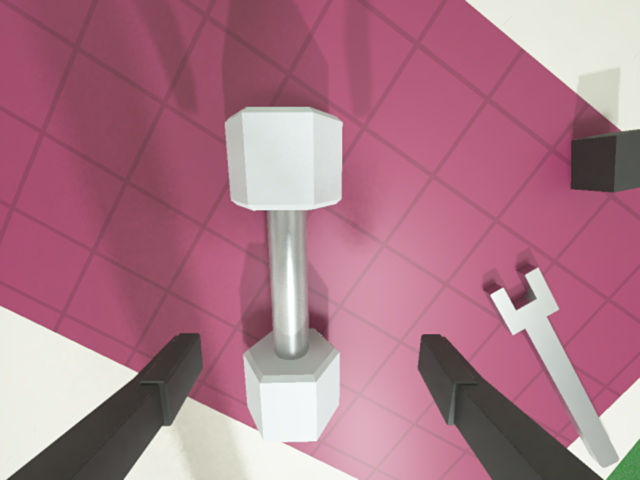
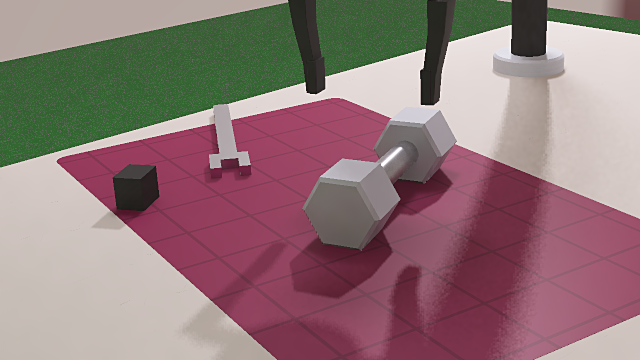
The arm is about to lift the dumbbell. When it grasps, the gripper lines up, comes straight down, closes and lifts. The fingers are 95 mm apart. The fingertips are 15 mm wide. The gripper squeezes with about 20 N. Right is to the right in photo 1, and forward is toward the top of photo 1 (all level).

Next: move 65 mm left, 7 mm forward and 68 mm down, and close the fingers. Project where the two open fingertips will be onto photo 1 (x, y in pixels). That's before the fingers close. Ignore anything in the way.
(139, 279) and (285, 280)

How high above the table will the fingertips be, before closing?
25 mm

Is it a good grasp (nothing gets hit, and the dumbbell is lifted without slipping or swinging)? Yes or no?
No

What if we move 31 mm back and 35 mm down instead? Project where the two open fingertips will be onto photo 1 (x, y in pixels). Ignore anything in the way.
(230, 360) and (393, 360)

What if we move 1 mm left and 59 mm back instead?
(212, 457) and (407, 456)

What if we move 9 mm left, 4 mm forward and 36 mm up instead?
(126, 412) and (430, 411)

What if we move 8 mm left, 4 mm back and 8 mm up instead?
(177, 372) and (405, 372)
